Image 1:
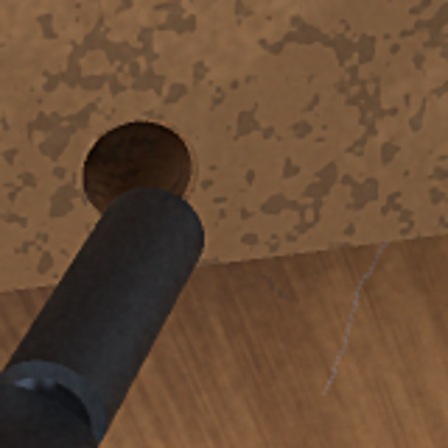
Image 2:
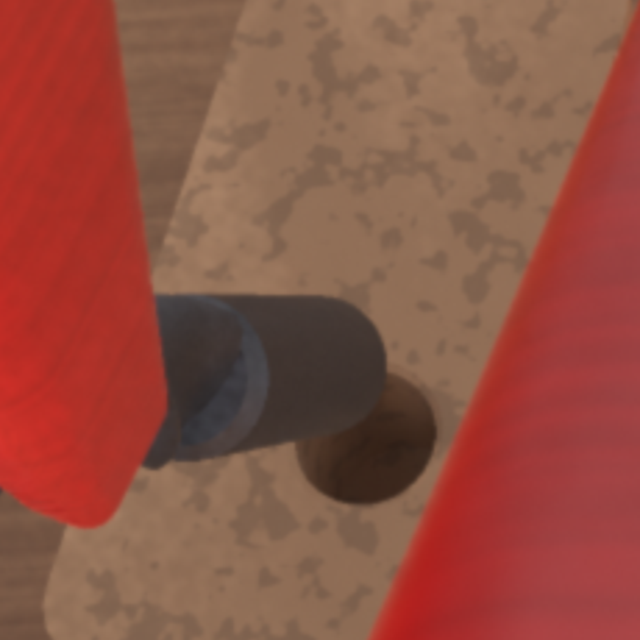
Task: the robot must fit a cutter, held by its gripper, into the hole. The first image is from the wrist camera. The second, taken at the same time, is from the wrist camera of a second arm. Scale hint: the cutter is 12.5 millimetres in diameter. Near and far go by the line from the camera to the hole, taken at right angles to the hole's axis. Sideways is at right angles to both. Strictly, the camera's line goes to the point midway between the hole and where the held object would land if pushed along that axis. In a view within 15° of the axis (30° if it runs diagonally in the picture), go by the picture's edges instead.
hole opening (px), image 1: [137, 175]
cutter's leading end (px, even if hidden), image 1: [154, 230]
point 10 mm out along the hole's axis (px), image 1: [147, 205]
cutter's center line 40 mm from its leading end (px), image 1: [47, 412]
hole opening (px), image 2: [364, 434]
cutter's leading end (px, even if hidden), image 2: [322, 364]
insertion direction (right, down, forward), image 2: [0.12, 0.42, 0.90]
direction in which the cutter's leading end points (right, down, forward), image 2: [0.16, 0.03, 0.99]
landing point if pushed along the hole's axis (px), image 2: [361, 434]
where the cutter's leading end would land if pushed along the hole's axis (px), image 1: [136, 173]
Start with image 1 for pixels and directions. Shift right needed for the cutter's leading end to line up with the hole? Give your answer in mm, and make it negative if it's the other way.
0.0
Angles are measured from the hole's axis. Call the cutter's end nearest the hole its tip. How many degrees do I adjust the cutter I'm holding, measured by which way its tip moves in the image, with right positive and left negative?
-23°
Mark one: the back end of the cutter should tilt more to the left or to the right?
right
